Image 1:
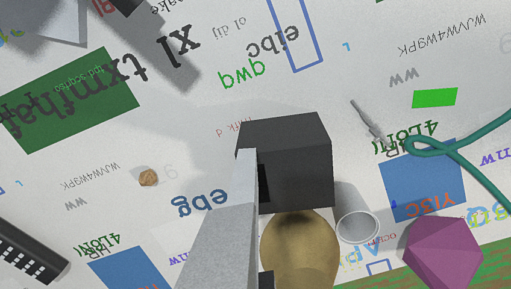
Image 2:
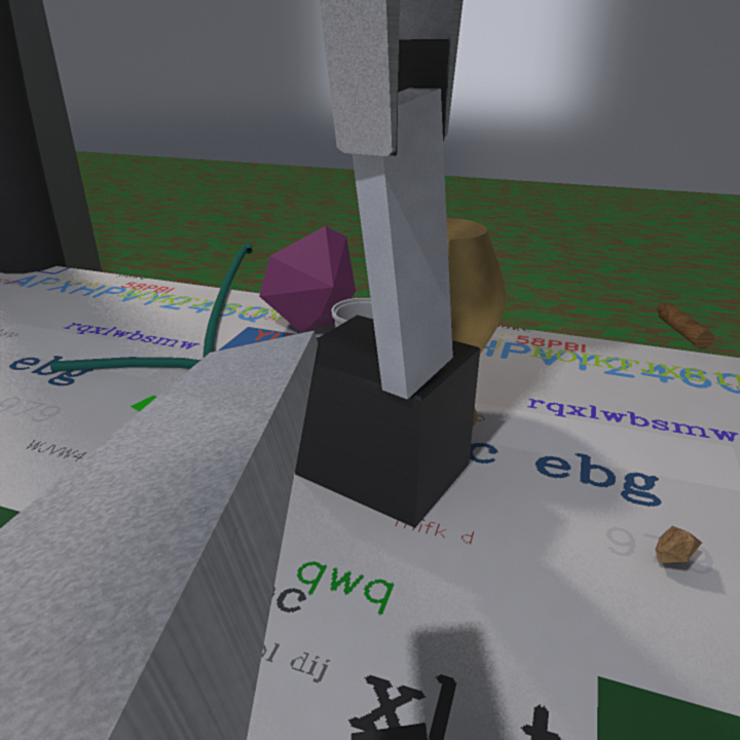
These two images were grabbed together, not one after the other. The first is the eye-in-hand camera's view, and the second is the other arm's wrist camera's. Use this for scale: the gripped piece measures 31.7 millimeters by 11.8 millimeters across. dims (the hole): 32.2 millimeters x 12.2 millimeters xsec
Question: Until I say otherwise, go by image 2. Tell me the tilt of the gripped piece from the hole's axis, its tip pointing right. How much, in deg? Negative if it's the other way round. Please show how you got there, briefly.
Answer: Tip at [418, 373]
50 mm back along its center line: [408, 255]
If it were straight, that would be at [424, 249]
The difference has a component of 15.1 px left
At about 2.86 px/mm, that's 15.1 / 2.86 = 5.3 mm
Its rear end leans asin(5.3 / 50) = 6° that way, so its tip points right
So: 6
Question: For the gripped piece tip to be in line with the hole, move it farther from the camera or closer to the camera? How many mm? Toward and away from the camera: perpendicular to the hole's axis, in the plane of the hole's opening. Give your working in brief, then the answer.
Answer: Image 2: tip at [418, 373], hole at [425, 362]
Image 1: tip at [248, 170], hole at [258, 184]
Let g be the gap along the axis, d the offset away from image 2's camera, and s the offset to the right in image 2
s ≈ -2.6 mm
In image 2 it looks -4.2 mm out along the axis: 0.89 g + 0.46 d = -4.2
In image 1 it looks -7.1 mm across the axis (right is positive): 0.62 d - 0.79 s = -7.1
Solving: g = 2.9 mm, d = -14.8 mm
So: 14.8 mm farther
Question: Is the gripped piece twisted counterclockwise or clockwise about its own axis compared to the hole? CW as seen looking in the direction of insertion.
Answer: Clockwise
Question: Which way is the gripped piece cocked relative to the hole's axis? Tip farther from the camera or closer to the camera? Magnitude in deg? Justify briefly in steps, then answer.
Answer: Tip at [418, 373]
50 mm back along its center line: [408, 255]
If it were straight, that would be at [424, 249]
The difference has a component of 5.0 px closer to the camera
At about 0.87 px/mm, that's 5.0 / 0.87 = 5.7 mm
Its rear end leans asin(5.7 / 50) = 7° that way, so its tip points farther from the camera
So: 7 deg farther
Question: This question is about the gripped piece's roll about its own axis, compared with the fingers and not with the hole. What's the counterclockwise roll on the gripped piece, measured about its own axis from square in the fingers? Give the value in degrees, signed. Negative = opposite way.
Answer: -10
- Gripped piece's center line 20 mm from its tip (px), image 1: [247, 181]
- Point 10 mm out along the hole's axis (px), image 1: [258, 192]
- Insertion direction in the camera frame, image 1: [0.02, -0.41, 0.91]
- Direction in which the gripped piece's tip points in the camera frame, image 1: [0.00, -0.27, 0.96]
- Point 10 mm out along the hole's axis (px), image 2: [426, 341]
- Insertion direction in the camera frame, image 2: [0.00, 0.88, 0.48]
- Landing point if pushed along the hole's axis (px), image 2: [418, 380]
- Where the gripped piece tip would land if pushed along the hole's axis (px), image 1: [249, 168]
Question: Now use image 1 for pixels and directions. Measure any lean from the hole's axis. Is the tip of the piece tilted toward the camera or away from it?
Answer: away
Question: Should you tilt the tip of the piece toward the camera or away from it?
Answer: toward
